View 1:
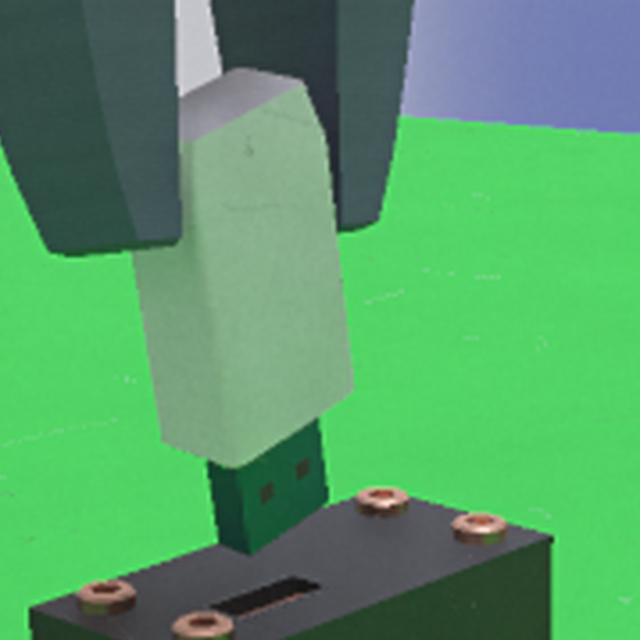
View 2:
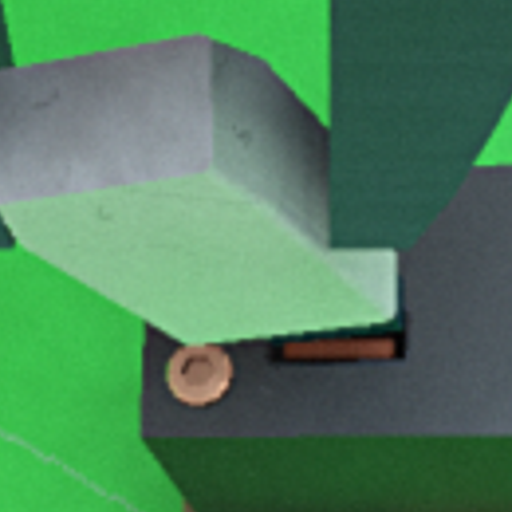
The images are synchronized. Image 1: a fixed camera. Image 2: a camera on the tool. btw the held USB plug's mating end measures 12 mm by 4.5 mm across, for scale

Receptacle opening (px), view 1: [267, 597]
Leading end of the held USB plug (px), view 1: [274, 524]
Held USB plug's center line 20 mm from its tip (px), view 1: [249, 345]
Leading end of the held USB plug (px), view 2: [337, 312]
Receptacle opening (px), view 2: [338, 335]
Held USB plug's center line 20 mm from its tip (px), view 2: [248, 241]
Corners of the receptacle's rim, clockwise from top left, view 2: [271, 310], [407, 309], [406, 361], [269, 362]
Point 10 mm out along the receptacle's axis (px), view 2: [326, 294]
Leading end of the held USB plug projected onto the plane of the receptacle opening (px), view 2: [345, 342]
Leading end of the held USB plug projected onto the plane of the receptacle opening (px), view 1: [276, 596]

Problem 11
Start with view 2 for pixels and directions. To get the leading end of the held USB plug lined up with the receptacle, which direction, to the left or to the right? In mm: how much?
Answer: 0.4 mm left

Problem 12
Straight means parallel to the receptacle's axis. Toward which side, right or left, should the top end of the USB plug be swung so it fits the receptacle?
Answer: right

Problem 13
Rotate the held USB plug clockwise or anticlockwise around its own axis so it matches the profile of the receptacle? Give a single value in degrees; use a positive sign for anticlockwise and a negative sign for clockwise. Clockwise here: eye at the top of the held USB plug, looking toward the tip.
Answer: -2

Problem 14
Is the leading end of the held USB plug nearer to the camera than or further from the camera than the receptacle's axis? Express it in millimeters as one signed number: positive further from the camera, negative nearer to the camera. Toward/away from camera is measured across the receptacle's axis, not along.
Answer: -0.8

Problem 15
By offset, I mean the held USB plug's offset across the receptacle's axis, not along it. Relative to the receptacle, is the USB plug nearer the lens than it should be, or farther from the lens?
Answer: Nearer

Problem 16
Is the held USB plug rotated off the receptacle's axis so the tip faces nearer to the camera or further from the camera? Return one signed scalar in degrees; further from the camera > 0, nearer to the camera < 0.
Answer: 1
